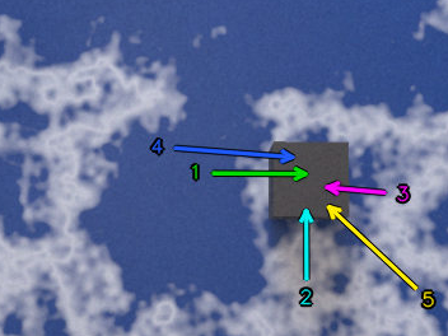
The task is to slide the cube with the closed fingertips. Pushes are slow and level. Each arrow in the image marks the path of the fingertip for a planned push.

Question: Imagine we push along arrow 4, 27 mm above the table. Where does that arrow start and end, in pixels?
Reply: From [175, 148] to [292, 157]

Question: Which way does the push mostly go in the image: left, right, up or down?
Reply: right

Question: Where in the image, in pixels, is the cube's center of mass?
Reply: [306, 182]

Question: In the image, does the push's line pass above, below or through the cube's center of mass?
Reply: Above it

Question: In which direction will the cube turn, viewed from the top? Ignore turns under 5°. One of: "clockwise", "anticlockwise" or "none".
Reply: clockwise
